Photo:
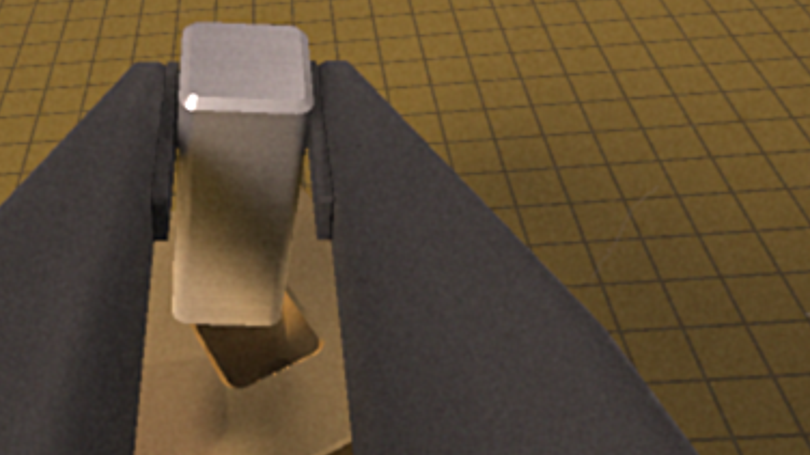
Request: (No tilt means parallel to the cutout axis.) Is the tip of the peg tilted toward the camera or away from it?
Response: away

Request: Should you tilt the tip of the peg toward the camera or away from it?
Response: toward

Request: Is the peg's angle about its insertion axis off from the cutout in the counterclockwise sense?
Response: No.

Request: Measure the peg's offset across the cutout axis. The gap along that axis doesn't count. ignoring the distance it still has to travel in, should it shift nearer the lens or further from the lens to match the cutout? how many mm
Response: further from the lens, 1.8 mm

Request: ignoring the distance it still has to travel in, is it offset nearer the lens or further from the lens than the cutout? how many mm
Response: nearer the lens, 1.8 mm

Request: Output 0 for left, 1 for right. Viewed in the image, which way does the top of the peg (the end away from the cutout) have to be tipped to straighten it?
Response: 0

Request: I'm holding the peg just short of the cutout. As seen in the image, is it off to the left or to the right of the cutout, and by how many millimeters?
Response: To the left, 2.6 mm
